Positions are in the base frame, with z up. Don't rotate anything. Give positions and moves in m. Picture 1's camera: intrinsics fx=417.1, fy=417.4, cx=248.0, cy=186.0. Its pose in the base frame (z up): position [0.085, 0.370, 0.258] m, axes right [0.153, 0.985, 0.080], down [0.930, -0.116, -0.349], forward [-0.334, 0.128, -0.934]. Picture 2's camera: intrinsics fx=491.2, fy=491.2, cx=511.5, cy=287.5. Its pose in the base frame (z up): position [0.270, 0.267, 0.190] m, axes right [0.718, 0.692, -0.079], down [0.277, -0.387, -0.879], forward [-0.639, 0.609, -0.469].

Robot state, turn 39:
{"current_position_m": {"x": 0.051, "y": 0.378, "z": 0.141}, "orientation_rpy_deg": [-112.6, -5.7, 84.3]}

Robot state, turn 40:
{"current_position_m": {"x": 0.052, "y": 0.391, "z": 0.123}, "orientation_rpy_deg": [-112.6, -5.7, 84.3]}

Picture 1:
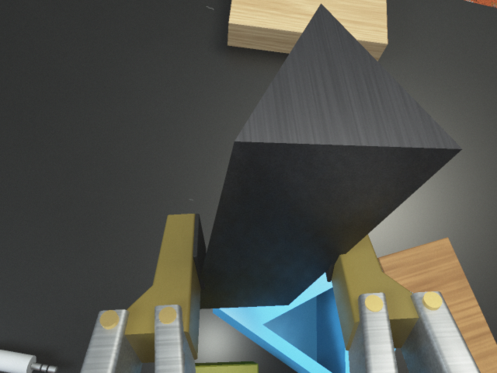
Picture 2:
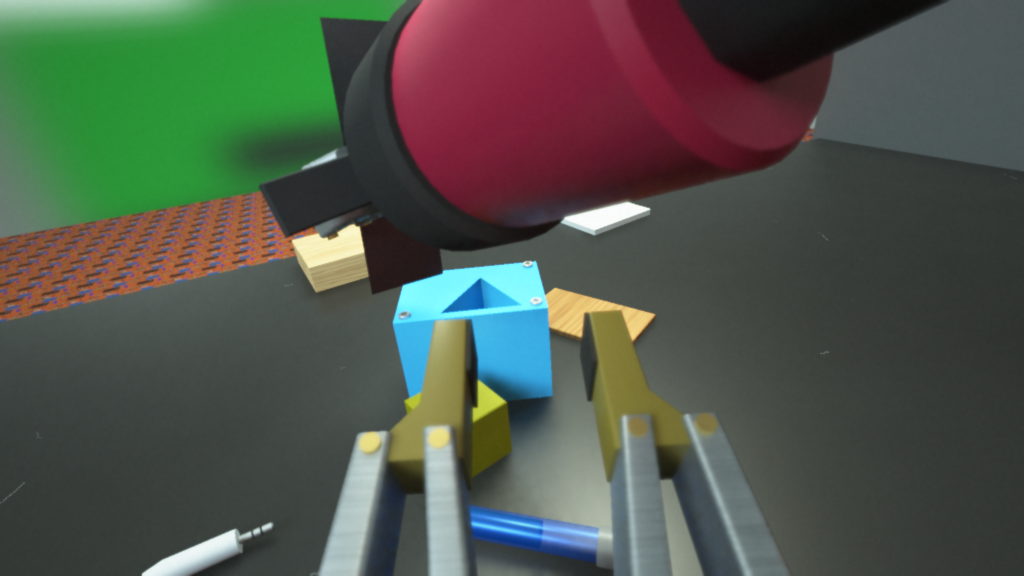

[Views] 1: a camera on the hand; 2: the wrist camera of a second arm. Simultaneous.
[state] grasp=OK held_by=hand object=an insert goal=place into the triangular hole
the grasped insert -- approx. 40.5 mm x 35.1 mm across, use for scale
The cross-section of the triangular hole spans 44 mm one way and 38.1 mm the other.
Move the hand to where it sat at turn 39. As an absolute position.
{"x": 0.051, "y": 0.378, "z": 0.141}

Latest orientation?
[-112.6, -5.7, 84.3]
